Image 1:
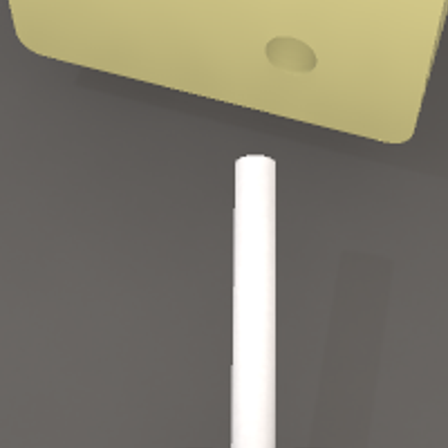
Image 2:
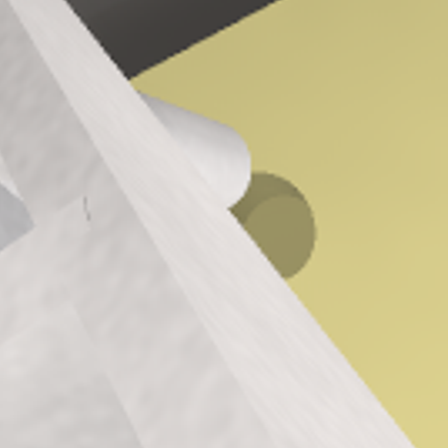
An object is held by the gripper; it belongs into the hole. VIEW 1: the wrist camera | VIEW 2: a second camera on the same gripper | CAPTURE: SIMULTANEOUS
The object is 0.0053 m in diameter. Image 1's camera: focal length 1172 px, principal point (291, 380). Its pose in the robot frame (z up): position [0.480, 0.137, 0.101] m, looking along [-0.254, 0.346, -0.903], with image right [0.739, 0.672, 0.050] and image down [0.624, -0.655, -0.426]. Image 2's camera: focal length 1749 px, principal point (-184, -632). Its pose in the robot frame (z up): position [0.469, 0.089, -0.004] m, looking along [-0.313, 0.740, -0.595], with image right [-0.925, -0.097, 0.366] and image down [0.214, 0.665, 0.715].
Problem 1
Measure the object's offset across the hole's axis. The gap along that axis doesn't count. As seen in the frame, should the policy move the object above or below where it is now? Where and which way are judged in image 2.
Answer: Below
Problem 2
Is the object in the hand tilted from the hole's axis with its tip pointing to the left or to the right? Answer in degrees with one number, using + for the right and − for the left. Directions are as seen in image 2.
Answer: 18.1
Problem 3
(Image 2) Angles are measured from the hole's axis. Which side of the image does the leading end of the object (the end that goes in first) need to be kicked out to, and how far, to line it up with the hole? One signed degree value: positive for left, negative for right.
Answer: 18.1°
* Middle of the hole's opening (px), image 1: (290, 55)
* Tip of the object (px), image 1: (255, 164)
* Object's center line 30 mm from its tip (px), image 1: (253, 387)
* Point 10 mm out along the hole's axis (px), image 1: (270, 113)
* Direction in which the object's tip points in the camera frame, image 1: [0.00, -0.96, 0.27]
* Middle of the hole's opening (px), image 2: (264, 226)
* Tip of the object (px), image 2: (213, 165)
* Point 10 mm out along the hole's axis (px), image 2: (245, 211)
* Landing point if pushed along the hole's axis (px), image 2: (248, 195)
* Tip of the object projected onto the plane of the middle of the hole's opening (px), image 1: (289, 66)
